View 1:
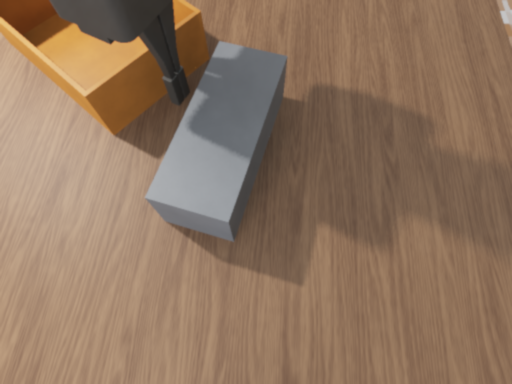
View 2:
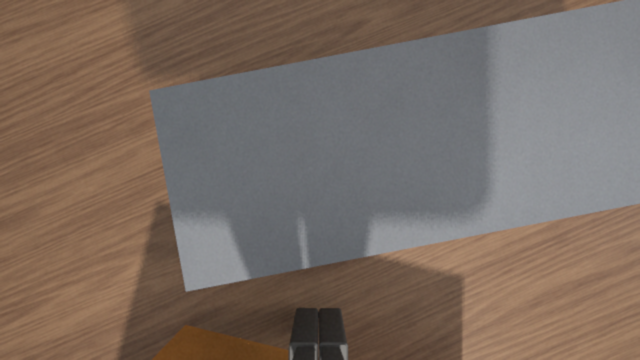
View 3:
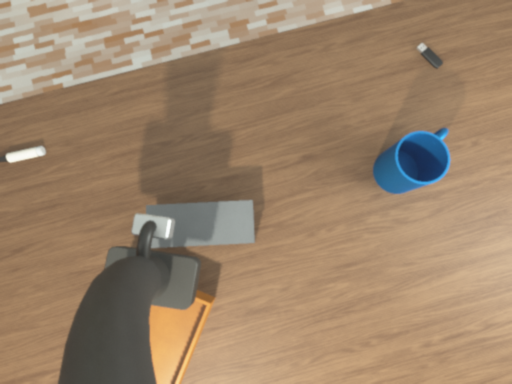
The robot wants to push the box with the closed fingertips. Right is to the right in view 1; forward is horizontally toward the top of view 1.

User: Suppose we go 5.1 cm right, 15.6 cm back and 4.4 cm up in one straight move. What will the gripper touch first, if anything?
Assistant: The box
